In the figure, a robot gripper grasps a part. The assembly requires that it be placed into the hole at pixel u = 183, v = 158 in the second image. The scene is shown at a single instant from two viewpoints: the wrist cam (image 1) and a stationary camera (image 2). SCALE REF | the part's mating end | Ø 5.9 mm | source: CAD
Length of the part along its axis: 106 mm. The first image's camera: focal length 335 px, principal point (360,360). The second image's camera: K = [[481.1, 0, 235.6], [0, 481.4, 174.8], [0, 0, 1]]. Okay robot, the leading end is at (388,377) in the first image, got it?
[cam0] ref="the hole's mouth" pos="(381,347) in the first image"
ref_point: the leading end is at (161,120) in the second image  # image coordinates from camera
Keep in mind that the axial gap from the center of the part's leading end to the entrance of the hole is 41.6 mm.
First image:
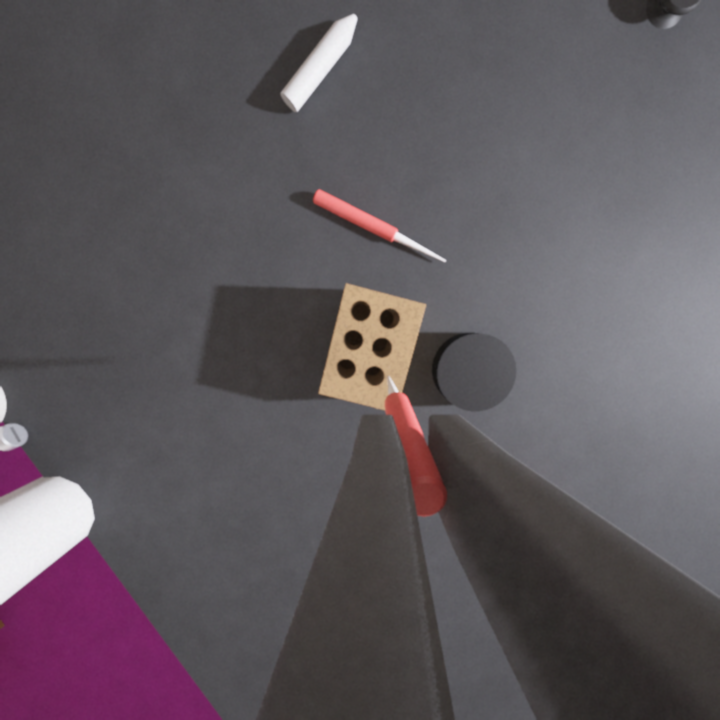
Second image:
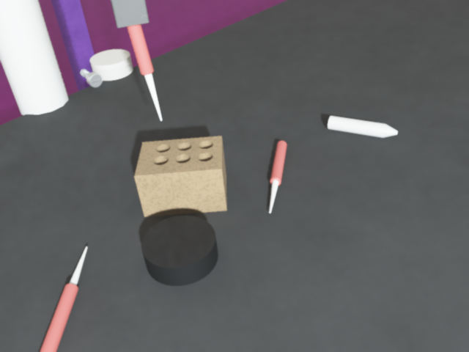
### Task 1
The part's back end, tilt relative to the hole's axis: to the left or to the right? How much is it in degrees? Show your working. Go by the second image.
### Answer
Leading end at (161,120)
50 mm back along its center line: (144,63)
If it were straight, that would be at (149,62)
The difference has a component of 5.2 px to the left
At about 1.35 px/mm, that's 5.2 / 1.35 = 3.9 mm
Its back end leans asin(3.9 / 50) = 4° that way, so its leading end points to the right
So: 4 degrees left

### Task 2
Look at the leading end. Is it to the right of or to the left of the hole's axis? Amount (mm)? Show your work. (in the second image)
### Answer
Leading end at (161,120), hole at (183,158)
Gap along the axis ≈ 41.6 mm
Pushed straight in, it lands at (169,162)
Its miss has a component of 13.9 px to the left
Scale that way ≈ 1.17 px/mm
Offset = 13.9 / 1.17 = 11.9 mm
So: 11.9 mm left
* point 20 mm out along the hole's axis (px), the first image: (384,350)
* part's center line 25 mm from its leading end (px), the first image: (392,390)
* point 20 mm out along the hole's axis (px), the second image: (179,139)
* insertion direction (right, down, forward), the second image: [0.08, 0.80, 0.59]
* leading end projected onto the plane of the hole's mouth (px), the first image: (383,366)

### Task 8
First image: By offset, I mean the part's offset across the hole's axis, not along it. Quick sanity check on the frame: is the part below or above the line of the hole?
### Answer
Below
